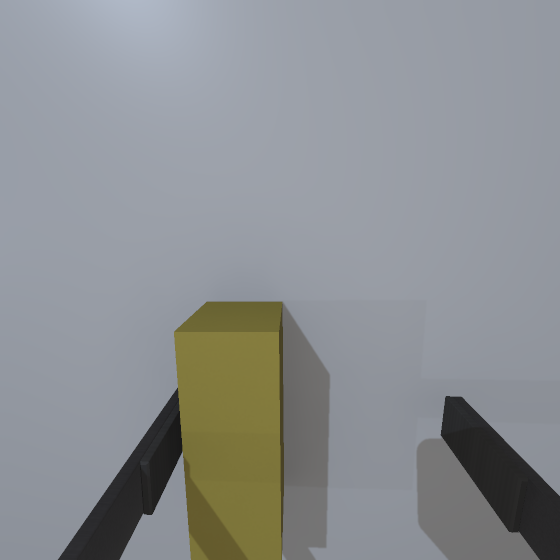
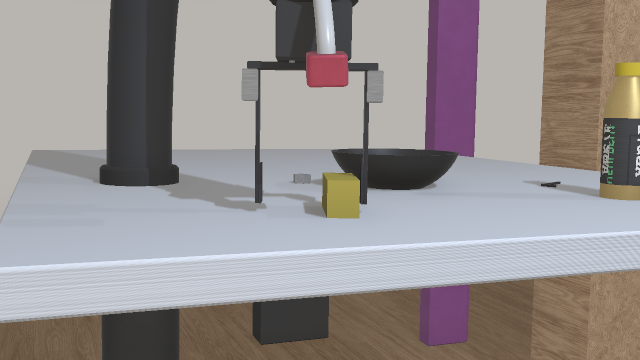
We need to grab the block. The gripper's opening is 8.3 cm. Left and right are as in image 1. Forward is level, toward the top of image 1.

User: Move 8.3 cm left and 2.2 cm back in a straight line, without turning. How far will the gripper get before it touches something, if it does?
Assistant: About 5.5 cm
